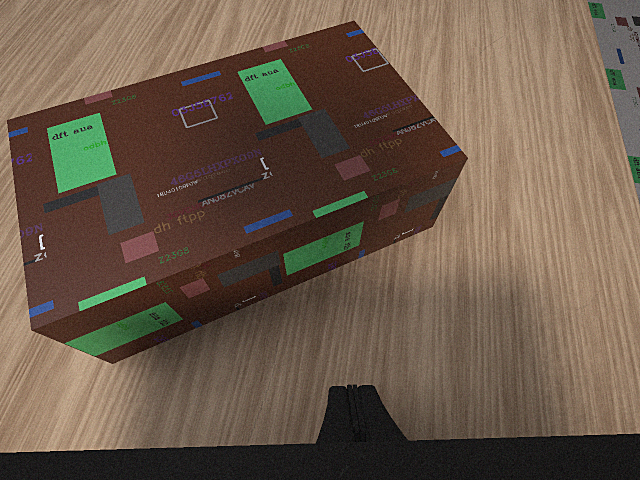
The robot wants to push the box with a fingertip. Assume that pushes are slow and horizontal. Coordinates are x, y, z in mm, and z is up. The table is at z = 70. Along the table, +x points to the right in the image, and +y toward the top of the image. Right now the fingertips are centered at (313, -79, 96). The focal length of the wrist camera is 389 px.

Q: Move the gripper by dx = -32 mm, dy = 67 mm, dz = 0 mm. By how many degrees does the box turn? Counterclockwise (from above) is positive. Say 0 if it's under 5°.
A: 0
